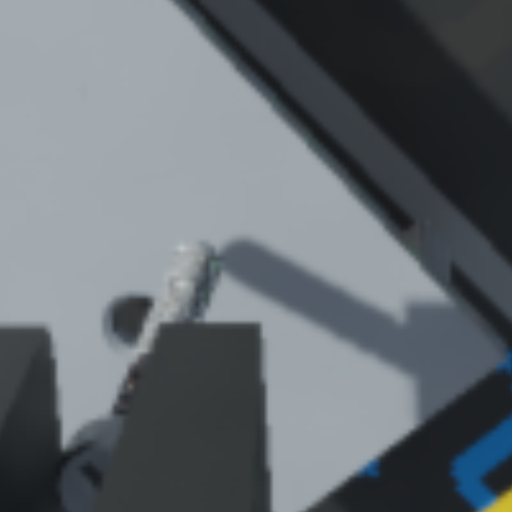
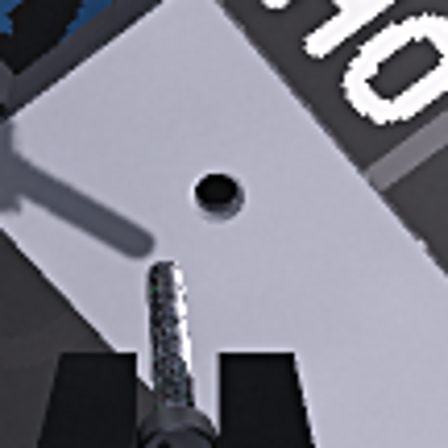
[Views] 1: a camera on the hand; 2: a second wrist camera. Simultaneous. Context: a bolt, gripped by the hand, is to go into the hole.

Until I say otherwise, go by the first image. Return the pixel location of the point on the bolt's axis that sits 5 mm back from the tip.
x=183, y=298
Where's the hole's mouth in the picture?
x=140, y=326
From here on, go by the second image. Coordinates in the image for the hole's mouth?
x=216, y=196
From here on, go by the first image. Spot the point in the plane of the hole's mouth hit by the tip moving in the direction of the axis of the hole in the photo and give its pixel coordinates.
x=204, y=239
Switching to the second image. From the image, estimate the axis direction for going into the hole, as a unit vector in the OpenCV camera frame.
[0.00, -0.41, 0.91]
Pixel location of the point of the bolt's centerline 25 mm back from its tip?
x=176, y=440
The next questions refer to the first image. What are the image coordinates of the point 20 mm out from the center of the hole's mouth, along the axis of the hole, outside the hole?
x=92, y=488
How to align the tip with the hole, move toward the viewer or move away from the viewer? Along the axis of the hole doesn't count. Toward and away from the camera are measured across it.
Away
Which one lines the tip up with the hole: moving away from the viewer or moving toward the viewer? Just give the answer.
Away
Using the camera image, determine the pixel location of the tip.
x=198, y=261
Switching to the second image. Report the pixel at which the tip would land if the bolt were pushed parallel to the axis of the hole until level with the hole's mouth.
x=165, y=258
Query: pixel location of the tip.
x=164, y=275
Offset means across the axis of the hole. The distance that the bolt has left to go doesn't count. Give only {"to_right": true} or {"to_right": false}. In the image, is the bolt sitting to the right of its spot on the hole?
{"to_right": false}
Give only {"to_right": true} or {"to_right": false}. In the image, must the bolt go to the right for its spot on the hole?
{"to_right": true}
